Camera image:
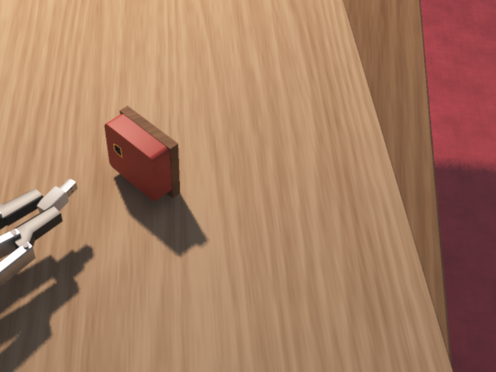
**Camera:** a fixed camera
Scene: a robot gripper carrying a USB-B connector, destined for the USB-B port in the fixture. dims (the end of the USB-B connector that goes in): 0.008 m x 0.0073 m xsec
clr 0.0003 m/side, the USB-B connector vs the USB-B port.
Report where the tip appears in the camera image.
[73, 183]

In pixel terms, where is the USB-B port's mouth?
[117, 149]

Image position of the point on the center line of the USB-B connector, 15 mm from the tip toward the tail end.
[59, 196]

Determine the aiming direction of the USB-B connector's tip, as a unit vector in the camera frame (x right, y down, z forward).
[0.59, -0.66, 0.47]

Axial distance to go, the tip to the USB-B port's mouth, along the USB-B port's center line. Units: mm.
48.0 mm

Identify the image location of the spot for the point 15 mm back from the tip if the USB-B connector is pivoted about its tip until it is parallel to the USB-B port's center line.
[57, 193]

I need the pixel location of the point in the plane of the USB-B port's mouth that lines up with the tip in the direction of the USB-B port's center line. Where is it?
[122, 151]

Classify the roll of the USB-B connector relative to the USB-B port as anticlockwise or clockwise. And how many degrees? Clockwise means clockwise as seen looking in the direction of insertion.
Hard to tell from this view: somewhere between 21° clockwise and 23° anticlockwise. A closer look or another angle would help.

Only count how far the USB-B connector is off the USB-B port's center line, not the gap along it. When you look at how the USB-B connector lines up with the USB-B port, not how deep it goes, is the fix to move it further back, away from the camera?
Yes

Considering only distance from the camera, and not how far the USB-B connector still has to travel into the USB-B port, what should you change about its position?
Move it farther from the camera

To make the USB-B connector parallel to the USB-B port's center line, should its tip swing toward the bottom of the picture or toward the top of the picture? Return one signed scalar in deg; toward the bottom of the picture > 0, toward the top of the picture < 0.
11

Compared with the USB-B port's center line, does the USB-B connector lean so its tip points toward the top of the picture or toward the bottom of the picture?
up

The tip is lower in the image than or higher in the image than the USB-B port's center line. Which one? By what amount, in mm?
3.0 mm lower

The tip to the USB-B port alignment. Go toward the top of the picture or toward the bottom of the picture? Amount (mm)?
3.0 mm up

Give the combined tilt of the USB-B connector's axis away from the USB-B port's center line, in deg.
11
